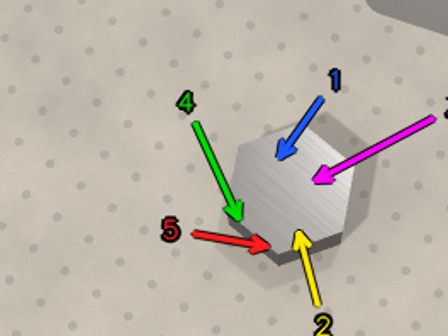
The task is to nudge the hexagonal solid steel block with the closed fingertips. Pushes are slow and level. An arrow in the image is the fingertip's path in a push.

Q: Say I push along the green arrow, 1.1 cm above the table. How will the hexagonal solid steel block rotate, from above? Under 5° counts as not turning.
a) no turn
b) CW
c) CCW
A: c
